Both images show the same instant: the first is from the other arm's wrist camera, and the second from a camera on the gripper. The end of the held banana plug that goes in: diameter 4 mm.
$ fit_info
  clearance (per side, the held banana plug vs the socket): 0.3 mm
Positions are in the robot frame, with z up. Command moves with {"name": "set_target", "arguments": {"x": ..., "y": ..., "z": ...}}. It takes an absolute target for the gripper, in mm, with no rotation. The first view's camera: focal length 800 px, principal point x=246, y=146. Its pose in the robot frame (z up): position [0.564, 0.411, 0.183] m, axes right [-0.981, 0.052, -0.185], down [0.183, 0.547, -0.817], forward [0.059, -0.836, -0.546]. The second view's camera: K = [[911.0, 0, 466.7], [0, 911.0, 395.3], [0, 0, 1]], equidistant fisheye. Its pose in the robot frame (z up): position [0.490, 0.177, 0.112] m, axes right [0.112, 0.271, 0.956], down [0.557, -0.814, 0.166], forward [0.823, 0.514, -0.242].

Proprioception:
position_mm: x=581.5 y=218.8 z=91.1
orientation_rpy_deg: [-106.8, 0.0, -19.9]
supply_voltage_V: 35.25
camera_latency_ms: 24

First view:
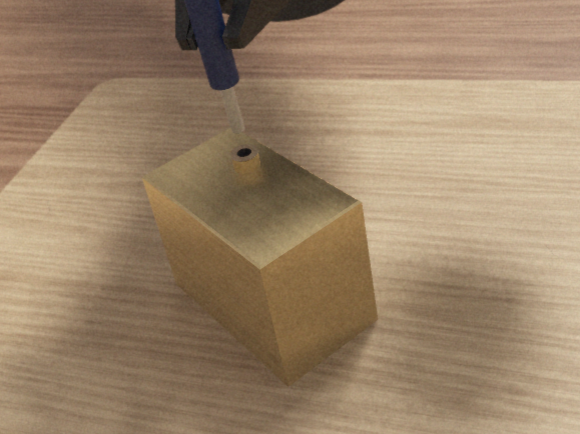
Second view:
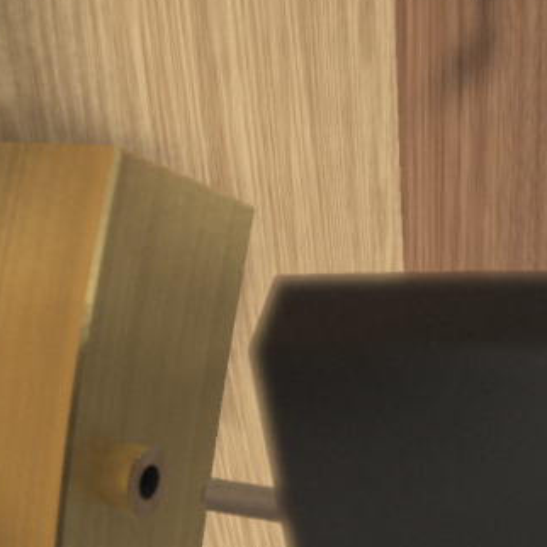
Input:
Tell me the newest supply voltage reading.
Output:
35.25 V

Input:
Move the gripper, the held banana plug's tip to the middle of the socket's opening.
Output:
{"name": "set_target", "arguments": {"x": 581.4, "y": 218.3, "z": 82.9}}
